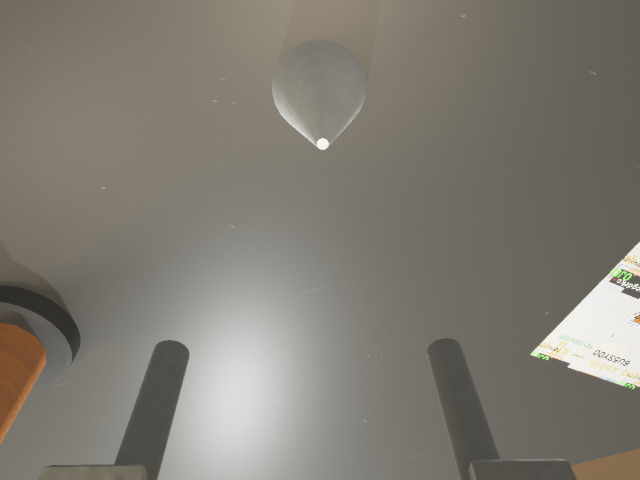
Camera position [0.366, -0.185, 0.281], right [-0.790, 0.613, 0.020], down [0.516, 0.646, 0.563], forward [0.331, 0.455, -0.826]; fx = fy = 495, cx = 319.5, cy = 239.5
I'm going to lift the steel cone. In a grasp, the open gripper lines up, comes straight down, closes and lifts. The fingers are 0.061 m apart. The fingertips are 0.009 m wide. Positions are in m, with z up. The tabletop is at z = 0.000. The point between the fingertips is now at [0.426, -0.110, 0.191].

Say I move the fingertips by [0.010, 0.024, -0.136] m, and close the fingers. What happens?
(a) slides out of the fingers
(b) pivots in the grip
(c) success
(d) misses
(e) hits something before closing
d

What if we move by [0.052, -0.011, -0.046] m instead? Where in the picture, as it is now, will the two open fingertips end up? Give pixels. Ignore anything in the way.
[90, 301] and [260, 300]

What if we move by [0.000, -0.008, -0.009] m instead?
[174, 309] and [404, 307]

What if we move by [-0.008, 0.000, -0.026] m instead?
[225, 272] and [430, 272]

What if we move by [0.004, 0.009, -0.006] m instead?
[206, 358] and [424, 356]
